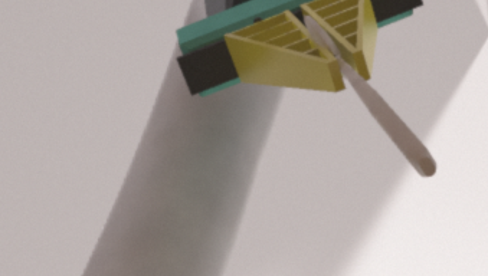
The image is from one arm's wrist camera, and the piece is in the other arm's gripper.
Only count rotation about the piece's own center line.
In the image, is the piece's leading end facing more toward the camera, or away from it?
toward
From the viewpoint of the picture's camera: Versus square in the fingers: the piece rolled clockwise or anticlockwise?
anticlockwise
